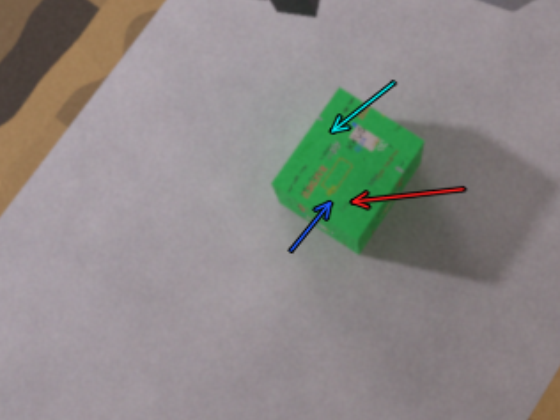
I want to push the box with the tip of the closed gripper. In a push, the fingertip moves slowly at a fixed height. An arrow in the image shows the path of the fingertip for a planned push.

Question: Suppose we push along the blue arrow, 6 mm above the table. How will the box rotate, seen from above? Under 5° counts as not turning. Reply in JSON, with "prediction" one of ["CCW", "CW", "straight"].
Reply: {"prediction": "straight"}
